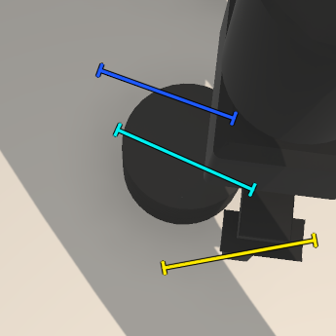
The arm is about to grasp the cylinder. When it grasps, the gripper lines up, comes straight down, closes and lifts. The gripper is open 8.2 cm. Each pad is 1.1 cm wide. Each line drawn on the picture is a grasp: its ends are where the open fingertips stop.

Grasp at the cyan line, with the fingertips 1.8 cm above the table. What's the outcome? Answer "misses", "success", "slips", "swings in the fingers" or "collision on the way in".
success
